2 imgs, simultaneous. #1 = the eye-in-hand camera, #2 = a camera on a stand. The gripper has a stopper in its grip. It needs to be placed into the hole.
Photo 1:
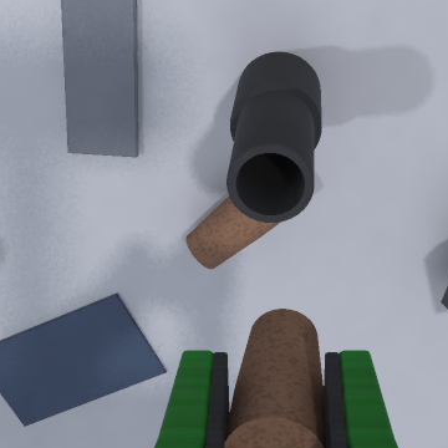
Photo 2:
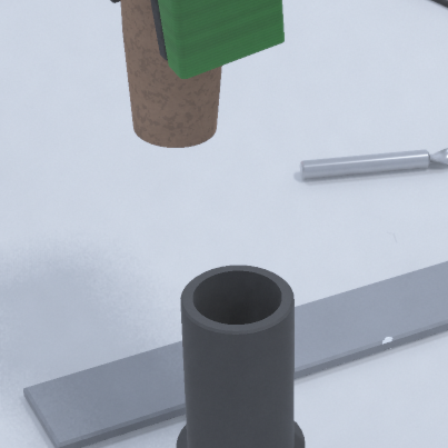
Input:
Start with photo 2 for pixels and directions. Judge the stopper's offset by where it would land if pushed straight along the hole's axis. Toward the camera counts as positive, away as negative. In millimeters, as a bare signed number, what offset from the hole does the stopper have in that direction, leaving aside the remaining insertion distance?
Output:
9

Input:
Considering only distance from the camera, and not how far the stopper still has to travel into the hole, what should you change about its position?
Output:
Move it farther from the camera

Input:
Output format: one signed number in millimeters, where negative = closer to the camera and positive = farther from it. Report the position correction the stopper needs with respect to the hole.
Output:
9

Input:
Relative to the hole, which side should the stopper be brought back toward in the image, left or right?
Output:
Right

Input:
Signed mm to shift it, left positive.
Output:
-9 mm

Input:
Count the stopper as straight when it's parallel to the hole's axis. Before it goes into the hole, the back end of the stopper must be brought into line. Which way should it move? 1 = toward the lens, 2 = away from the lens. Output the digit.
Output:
1

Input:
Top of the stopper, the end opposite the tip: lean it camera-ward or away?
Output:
Camera-ward

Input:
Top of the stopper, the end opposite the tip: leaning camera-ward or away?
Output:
Away

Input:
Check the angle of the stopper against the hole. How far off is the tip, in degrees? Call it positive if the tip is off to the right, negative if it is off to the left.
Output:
-2°

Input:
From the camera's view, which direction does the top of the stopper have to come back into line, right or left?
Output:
Left
